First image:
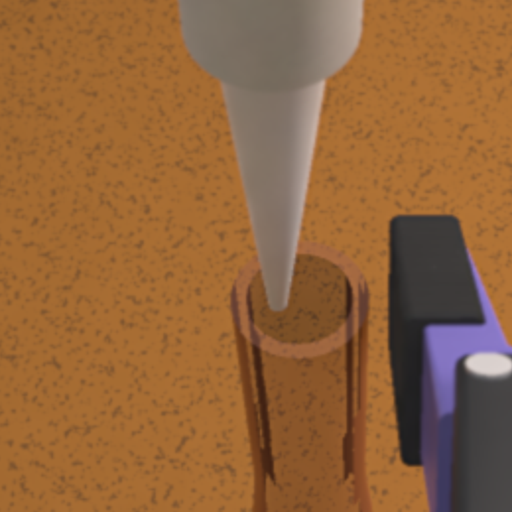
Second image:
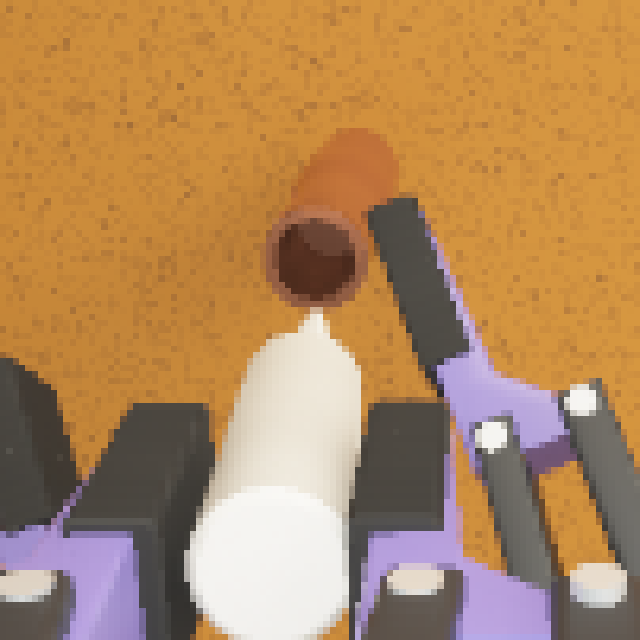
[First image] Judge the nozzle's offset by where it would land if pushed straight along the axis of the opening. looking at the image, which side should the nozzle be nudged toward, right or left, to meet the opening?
right
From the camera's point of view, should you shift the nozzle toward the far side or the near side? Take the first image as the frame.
The far side
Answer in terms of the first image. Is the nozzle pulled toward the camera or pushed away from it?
pulled
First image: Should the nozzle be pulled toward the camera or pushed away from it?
pushed
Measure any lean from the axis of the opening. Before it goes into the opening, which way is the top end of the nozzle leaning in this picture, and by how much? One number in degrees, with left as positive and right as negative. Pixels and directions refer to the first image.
-1.8°
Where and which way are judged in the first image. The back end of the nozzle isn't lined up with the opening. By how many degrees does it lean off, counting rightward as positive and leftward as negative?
+1.8°
